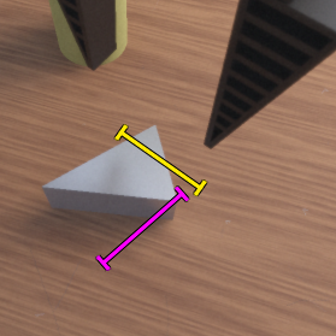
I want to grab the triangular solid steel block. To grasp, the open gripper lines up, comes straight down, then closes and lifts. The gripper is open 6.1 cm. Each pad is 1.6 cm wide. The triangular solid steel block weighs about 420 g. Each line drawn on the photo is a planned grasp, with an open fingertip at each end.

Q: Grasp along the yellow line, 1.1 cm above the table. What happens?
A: It slips out of the fingers as they lift.
